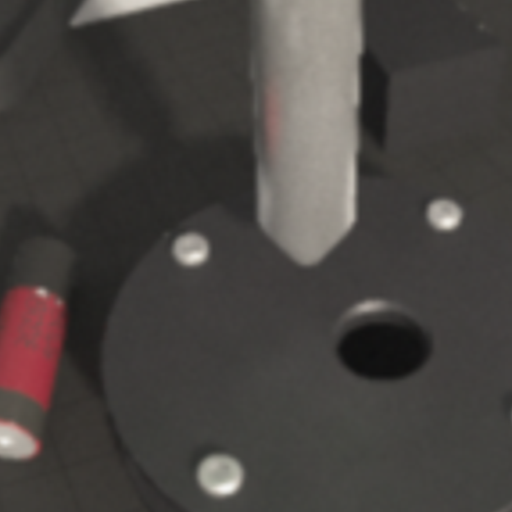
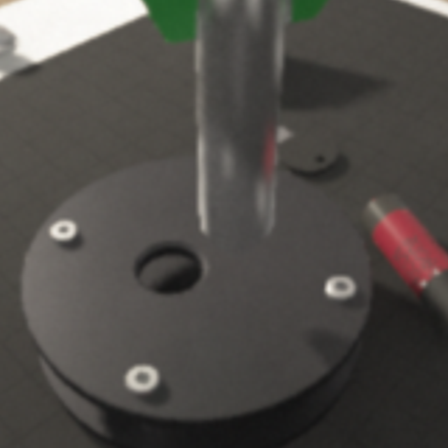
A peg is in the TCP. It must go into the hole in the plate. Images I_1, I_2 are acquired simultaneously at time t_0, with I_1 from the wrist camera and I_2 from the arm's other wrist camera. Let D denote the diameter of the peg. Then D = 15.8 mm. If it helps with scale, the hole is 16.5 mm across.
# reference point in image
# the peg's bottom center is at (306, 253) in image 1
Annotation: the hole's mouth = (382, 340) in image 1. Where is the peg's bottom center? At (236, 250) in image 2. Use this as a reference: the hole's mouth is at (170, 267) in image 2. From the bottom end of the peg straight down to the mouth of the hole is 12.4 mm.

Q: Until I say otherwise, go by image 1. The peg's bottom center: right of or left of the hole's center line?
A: left
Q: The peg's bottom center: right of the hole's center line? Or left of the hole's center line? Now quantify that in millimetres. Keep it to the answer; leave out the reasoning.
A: left, 14.3 mm
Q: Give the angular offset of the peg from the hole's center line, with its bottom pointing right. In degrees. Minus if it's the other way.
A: 0
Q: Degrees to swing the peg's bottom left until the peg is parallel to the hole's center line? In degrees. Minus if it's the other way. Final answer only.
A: 0
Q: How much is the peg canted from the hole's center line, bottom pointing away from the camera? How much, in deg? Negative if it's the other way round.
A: -1
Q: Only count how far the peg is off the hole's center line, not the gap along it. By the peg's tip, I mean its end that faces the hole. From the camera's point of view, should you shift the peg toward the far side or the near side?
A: The near side
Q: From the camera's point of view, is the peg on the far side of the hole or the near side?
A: The far side
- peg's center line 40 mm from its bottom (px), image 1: (305, 67)
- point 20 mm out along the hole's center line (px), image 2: (165, 210)
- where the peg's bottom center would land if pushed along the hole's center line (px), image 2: (236, 284)
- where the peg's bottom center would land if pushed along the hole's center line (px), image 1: (306, 297)
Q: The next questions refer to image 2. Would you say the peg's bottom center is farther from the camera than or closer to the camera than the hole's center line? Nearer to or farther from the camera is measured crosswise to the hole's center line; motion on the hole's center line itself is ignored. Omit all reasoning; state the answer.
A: closer
